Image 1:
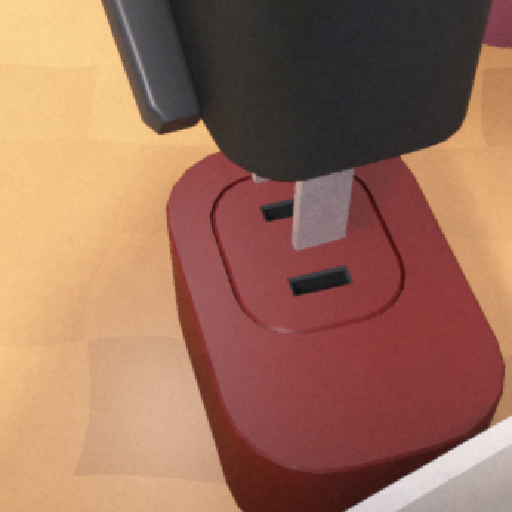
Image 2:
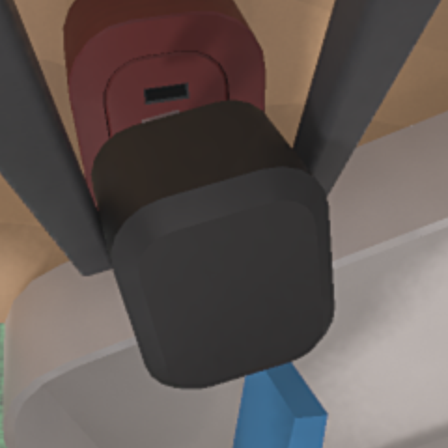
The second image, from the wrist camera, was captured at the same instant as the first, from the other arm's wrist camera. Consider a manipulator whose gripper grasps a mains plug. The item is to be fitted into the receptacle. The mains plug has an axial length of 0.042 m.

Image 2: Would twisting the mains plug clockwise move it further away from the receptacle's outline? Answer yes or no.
No
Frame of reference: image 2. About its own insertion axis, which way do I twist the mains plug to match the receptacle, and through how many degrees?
Clockwise, through 6 degrees.
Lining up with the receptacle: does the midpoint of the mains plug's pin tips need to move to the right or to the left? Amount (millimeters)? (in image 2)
Right, 1.5 mm
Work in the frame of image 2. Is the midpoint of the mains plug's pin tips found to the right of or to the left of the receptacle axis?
Left
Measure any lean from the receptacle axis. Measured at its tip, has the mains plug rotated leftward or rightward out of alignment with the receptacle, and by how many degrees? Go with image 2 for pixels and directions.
Leftward, 4°
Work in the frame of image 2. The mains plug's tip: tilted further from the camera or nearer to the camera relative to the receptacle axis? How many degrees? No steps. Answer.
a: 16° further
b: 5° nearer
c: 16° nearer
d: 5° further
d
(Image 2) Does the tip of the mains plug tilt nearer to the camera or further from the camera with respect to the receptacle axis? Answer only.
Further
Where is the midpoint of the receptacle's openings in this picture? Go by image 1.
[305, 243]
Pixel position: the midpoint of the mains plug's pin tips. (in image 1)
[296, 208]
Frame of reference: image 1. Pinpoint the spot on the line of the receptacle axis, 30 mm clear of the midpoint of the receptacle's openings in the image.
[315, 59]
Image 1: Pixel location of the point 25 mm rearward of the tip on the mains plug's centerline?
[310, 28]
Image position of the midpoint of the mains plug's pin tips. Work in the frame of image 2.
[168, 151]
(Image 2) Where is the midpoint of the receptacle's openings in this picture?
[169, 125]
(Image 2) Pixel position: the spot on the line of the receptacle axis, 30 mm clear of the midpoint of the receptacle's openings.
[202, 230]
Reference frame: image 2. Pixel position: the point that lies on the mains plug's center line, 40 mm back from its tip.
[234, 295]
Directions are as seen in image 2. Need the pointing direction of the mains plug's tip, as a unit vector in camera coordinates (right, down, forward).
[-0.23, -0.60, 0.77]
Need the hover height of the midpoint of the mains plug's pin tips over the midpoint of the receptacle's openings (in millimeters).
7.6 mm
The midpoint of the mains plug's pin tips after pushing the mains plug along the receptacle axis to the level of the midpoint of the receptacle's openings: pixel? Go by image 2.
[161, 128]
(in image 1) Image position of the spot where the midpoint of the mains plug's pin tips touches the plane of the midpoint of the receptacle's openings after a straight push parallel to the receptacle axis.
[295, 247]
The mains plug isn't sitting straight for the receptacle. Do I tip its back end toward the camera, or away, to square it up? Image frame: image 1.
Toward
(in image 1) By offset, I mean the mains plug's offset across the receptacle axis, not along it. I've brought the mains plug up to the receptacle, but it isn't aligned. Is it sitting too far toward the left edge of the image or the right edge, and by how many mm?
The left edge, 1.3 mm
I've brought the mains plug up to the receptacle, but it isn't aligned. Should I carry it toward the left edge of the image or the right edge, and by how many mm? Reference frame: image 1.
The right edge, 1.3 mm
